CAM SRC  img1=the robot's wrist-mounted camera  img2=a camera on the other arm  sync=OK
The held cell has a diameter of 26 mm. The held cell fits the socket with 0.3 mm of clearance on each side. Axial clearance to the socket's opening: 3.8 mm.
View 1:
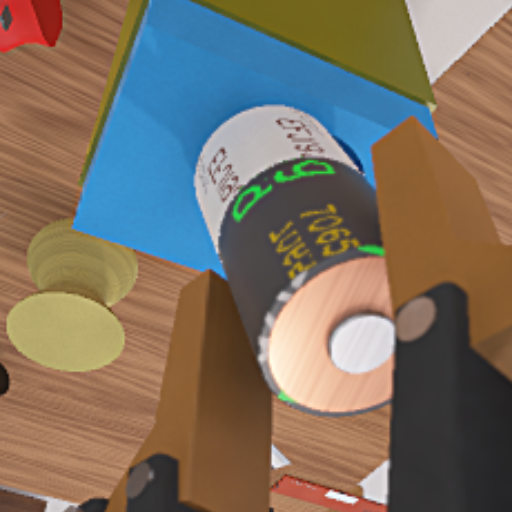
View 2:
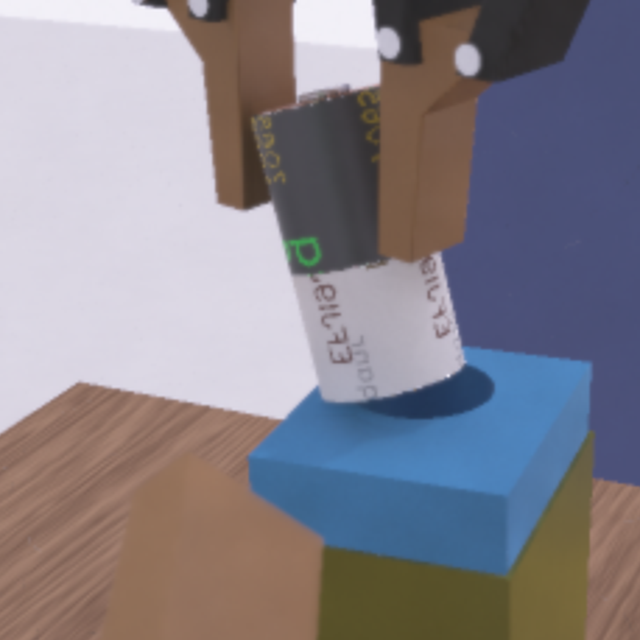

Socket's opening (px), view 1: (294, 189)
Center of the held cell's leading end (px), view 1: (267, 176)
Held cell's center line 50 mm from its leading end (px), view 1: (360, 339)
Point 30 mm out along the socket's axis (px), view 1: (300, 303)
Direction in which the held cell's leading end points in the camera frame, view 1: [-0.25, -0.55, 0.80]
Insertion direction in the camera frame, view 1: [-0.02, -0.72, 0.70]
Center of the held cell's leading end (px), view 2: (393, 381)
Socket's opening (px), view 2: (421, 387)
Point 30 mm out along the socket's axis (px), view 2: (419, 228)
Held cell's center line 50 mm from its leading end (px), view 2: (324, 97)
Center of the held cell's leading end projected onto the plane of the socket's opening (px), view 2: (394, 400)
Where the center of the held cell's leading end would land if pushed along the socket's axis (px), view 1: (267, 164)

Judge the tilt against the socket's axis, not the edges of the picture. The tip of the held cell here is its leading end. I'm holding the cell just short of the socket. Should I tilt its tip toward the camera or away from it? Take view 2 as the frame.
Away from the camera.

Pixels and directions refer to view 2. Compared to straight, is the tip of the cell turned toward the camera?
Yes

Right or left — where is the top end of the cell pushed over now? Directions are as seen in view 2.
It is pushed over to the left.

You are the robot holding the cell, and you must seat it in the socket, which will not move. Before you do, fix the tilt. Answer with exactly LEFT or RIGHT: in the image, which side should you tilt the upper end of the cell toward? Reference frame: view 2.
RIGHT

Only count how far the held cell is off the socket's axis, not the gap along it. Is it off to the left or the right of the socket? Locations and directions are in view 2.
left

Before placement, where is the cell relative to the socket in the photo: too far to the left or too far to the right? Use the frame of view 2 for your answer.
It's too far to the left.

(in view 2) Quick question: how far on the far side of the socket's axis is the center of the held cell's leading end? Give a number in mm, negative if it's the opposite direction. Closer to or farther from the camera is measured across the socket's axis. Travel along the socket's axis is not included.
-5

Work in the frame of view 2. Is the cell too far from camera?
No

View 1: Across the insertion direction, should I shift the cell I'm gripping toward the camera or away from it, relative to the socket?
I should shift it away from the camera.

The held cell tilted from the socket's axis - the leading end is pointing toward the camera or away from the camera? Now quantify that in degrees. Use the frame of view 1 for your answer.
Away, 11 deg

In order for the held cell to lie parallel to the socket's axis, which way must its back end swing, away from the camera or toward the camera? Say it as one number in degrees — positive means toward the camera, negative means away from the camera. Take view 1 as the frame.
-11
